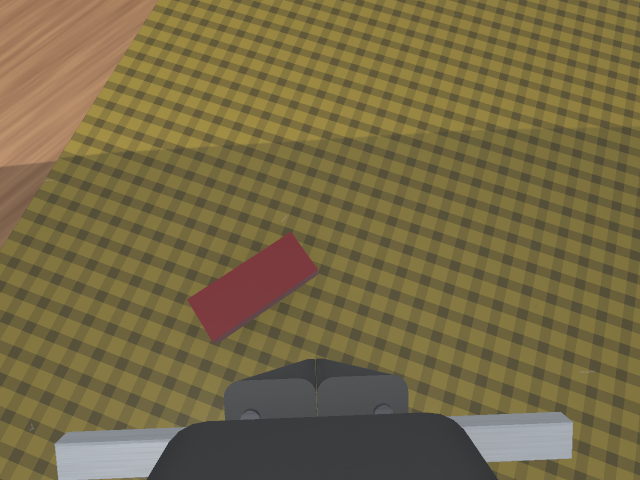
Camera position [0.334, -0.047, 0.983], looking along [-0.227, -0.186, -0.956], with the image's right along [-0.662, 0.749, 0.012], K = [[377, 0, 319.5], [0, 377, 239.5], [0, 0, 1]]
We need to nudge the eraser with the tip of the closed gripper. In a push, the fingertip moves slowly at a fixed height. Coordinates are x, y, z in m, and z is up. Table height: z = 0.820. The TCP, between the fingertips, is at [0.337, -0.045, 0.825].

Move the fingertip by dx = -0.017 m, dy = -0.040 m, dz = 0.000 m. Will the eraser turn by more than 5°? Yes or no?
Yes

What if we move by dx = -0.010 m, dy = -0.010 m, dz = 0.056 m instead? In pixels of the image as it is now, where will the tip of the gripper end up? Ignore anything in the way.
[311, 314]

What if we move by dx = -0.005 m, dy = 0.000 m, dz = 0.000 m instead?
[323, 356]

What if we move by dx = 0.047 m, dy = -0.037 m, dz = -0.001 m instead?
[164, 392]

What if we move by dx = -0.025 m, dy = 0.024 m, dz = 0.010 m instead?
[408, 356]

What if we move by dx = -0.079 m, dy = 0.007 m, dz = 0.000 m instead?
[445, 234]
